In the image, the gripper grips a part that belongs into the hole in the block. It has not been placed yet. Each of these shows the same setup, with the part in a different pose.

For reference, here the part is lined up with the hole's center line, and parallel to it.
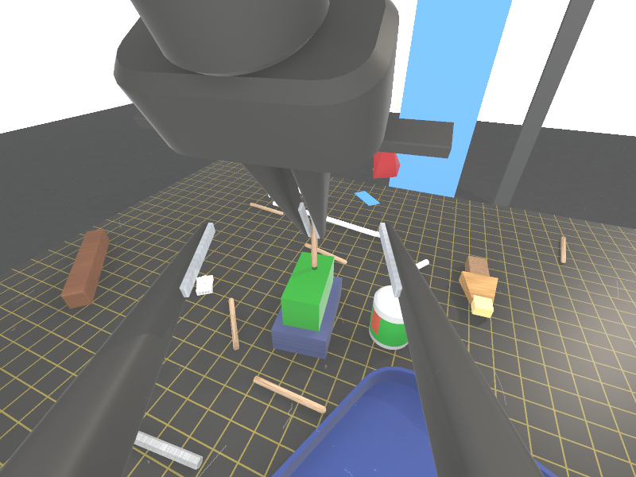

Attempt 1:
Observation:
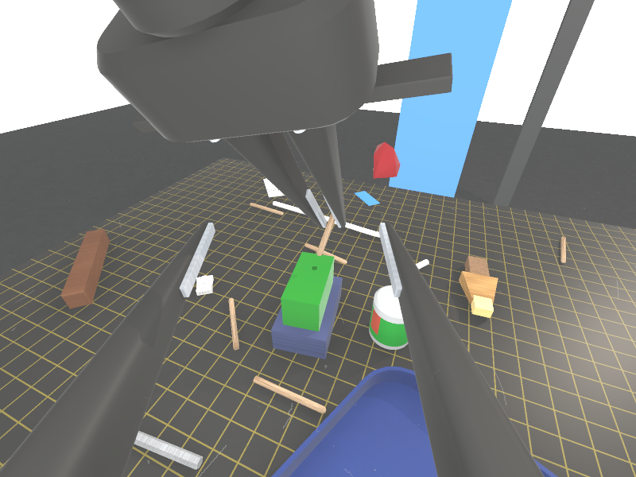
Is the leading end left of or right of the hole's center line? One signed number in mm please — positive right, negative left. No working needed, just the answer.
+3
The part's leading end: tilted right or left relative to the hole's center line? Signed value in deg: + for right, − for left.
-15
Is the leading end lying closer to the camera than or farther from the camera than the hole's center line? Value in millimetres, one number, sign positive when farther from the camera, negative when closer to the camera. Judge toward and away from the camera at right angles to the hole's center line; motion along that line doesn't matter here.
0
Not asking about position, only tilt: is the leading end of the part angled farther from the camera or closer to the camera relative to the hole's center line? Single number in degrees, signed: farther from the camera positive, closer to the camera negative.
+5
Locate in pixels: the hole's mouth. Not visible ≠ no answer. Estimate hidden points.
[314, 267]
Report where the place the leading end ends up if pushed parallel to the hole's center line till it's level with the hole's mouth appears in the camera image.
[318, 267]
